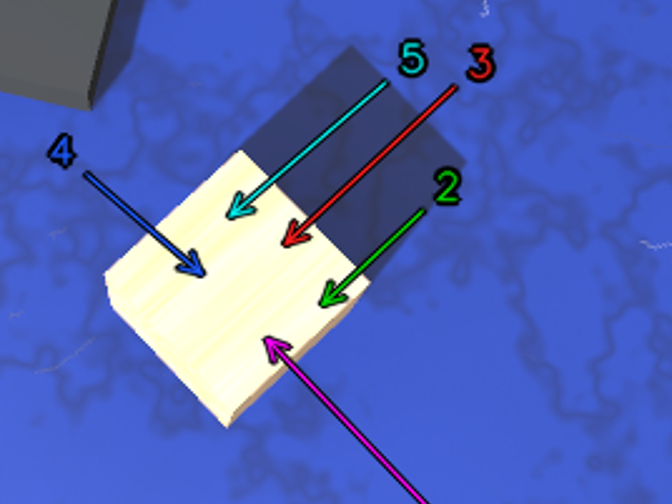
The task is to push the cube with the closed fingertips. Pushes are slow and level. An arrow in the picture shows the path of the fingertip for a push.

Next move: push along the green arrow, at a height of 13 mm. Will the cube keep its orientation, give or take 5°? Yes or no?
No
